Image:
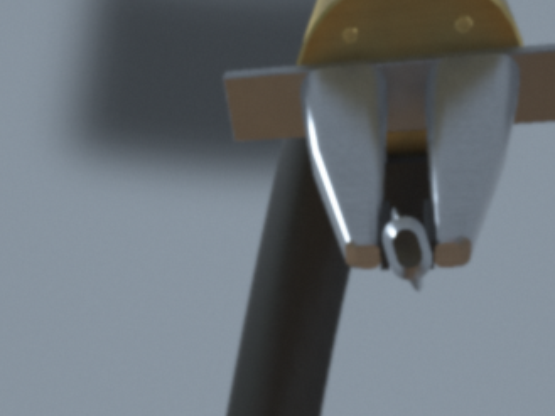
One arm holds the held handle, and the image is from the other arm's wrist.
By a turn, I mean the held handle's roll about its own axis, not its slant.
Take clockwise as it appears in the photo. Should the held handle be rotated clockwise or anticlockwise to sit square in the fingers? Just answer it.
Clockwise

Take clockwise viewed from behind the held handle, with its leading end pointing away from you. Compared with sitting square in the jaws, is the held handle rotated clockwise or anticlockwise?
Clockwise

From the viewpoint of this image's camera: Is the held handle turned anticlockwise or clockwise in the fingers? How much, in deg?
16 degrees anticlockwise
